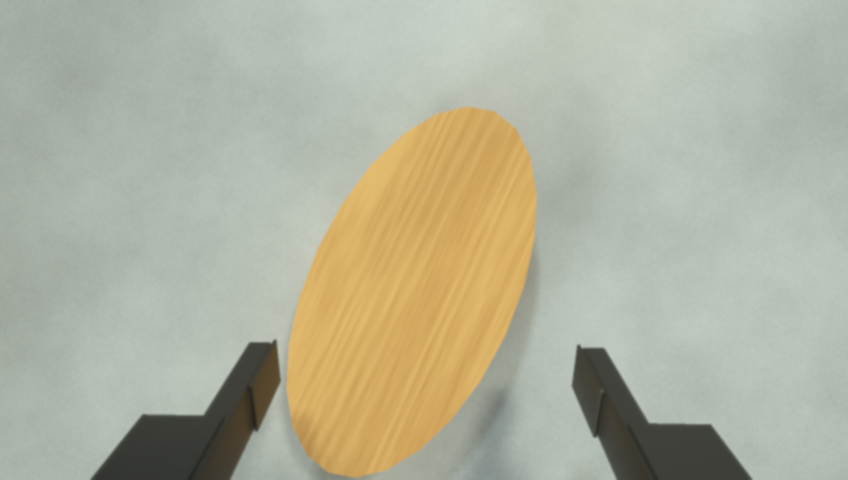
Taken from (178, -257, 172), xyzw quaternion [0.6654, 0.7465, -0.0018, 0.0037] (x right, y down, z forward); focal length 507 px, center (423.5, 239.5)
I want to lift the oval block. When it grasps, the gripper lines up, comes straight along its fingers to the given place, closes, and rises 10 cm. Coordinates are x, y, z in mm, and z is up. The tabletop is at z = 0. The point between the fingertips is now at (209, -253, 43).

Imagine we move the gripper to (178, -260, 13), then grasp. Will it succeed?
Yes
